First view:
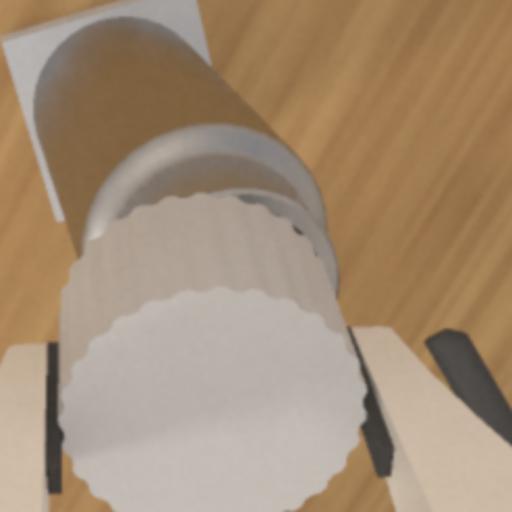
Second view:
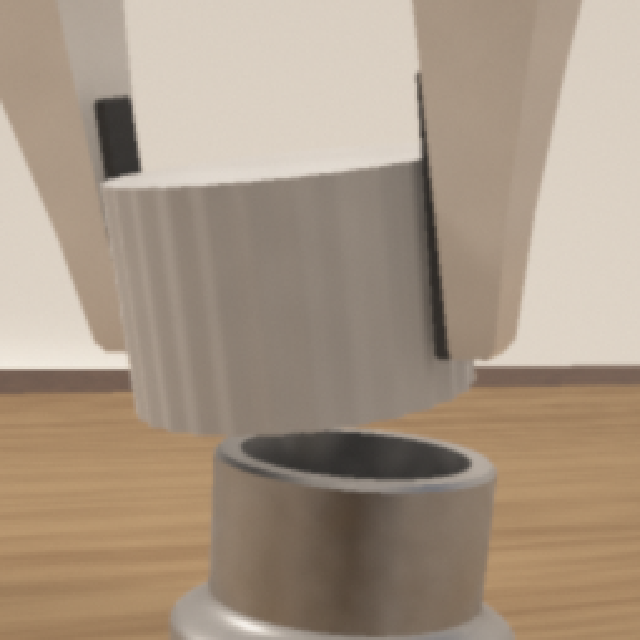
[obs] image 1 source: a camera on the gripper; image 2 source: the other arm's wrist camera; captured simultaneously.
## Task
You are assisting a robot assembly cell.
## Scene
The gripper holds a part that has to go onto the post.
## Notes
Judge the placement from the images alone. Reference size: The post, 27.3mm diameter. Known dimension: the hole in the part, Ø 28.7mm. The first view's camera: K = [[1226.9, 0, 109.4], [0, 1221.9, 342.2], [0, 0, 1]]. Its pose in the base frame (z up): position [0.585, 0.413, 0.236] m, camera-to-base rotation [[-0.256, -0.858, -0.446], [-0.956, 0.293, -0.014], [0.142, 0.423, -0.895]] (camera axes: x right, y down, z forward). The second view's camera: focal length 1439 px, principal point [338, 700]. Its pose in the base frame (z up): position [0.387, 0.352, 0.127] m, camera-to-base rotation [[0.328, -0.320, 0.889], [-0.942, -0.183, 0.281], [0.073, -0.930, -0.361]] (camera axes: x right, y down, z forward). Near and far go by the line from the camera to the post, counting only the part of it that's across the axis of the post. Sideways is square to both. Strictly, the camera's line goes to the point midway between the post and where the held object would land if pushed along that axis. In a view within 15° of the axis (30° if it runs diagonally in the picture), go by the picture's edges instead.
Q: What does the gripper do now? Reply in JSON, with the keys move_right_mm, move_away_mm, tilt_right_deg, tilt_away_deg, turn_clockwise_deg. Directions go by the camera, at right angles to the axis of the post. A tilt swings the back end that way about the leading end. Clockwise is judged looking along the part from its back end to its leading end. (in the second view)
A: {"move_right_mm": 5.3, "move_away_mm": -3.1, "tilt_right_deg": 10, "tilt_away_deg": 3, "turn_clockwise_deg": 0}
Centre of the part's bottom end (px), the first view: [194, 315]
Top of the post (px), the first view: [235, 294]
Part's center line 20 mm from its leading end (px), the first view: [212, 414]
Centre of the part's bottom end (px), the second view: [305, 392]
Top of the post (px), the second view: [356, 453]
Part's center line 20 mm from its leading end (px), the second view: [282, 174]
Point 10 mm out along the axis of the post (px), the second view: [364, 347]
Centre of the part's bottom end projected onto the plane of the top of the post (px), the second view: [302, 443]
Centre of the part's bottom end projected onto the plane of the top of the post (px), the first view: [186, 299]
